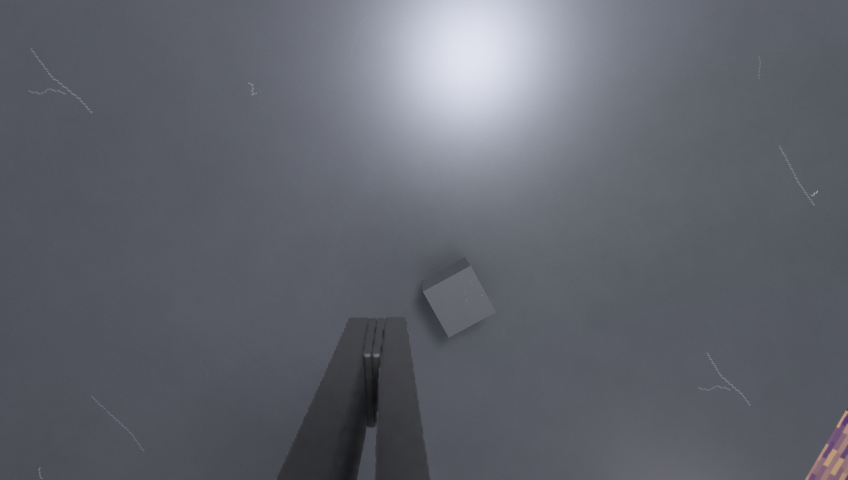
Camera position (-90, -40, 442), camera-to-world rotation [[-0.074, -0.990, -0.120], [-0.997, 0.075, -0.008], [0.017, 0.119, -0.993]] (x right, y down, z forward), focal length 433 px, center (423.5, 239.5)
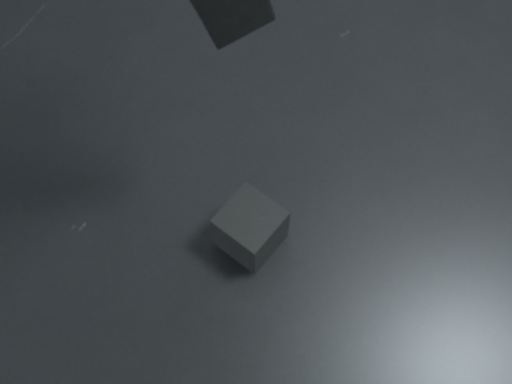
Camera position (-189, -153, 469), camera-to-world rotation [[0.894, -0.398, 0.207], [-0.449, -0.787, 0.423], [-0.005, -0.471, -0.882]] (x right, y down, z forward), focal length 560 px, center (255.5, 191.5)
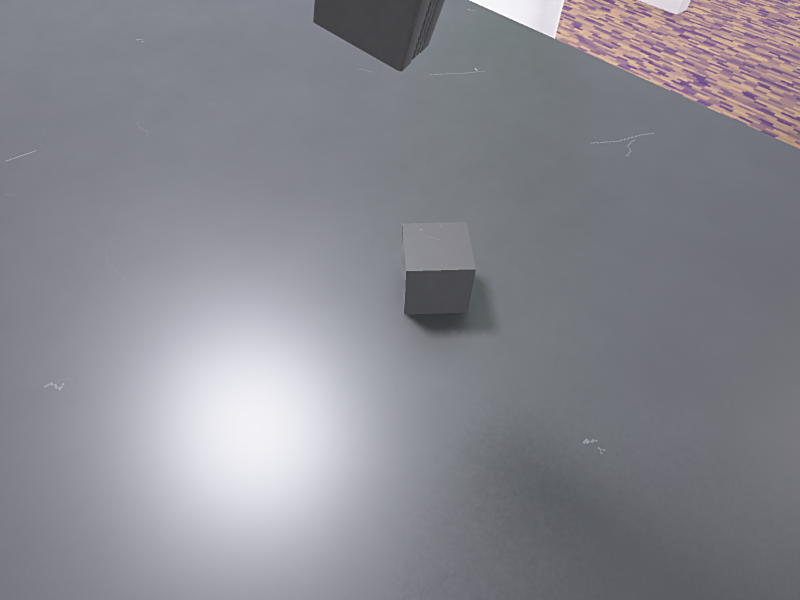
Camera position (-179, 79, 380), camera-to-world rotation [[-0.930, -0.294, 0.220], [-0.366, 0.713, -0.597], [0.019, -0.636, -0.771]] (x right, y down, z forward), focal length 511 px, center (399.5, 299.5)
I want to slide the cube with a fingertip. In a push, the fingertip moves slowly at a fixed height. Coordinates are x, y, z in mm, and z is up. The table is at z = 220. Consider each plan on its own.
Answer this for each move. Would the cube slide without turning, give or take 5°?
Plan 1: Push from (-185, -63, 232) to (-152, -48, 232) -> No
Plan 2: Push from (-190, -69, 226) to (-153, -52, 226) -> No
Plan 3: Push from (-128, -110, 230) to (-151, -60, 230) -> No
